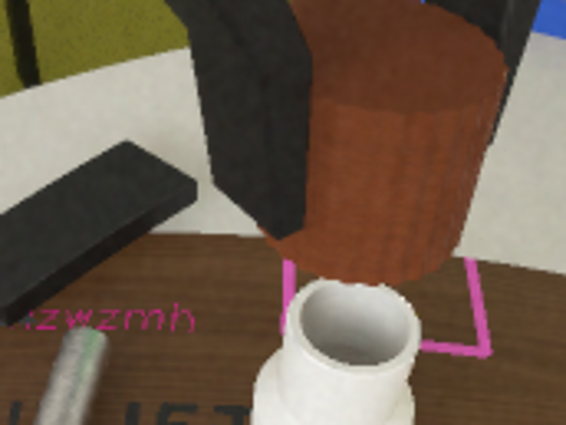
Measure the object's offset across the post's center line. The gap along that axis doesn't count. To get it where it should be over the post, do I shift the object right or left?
right

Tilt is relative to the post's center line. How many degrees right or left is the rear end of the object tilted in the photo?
3° left.

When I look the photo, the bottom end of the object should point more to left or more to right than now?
left

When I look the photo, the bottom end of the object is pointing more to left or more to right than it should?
right

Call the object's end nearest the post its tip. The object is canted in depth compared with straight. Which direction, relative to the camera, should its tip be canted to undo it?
Toward the camera
